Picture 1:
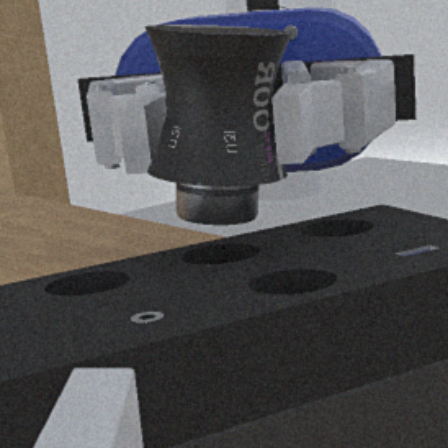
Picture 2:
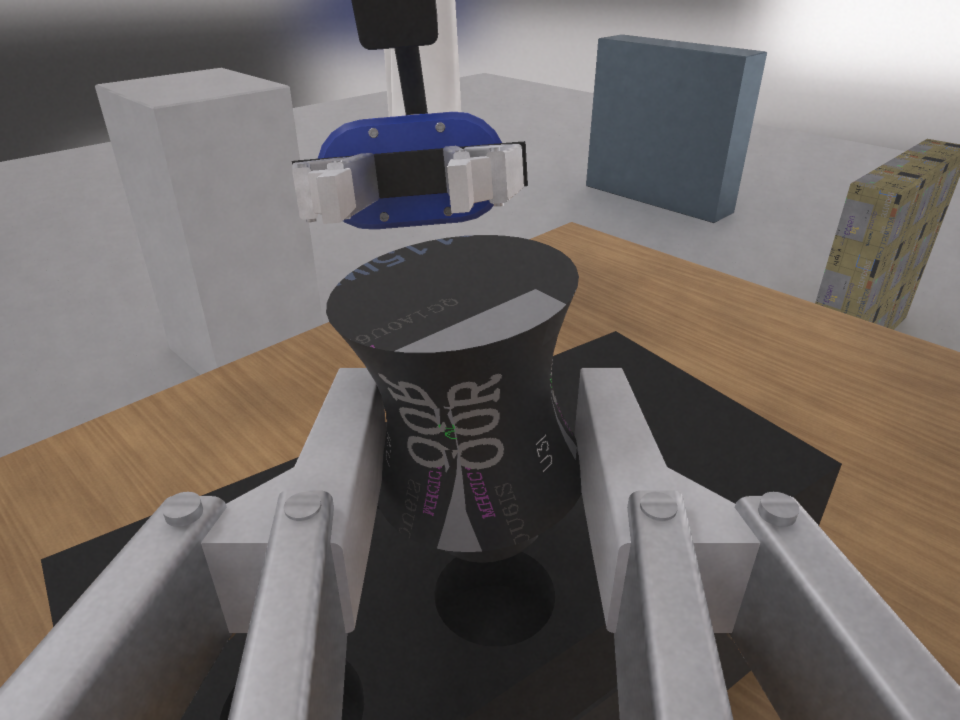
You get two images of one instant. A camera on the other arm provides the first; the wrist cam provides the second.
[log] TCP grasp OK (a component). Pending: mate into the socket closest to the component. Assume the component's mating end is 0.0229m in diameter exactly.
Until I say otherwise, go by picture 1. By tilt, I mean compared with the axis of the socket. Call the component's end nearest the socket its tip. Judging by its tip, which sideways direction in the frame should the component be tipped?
Right
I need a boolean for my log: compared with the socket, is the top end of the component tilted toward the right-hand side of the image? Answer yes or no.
yes
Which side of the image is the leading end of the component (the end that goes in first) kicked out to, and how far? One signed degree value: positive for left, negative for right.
7°
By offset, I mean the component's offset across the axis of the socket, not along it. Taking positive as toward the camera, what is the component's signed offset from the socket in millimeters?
+7.4 mm
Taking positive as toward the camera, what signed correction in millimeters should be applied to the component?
-7.4 mm
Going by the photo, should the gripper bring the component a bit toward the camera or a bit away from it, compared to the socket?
A bit away from the camera, 7.4 mm.
